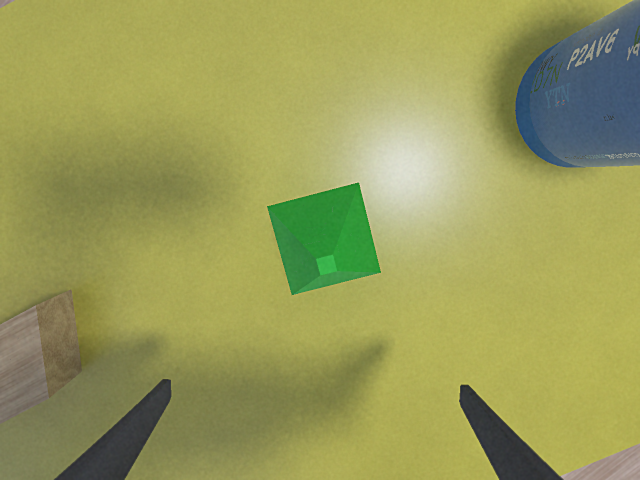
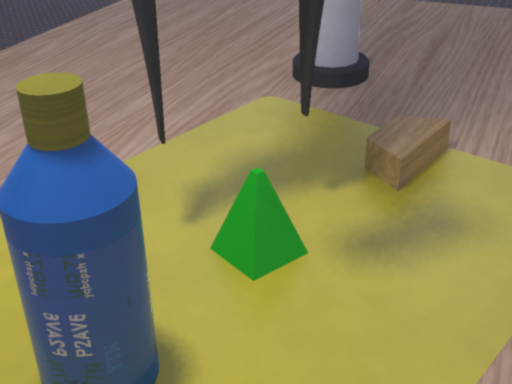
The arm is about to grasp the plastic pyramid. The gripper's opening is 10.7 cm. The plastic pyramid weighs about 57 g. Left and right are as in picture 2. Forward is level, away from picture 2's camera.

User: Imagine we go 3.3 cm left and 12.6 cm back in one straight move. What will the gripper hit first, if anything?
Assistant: The bottle
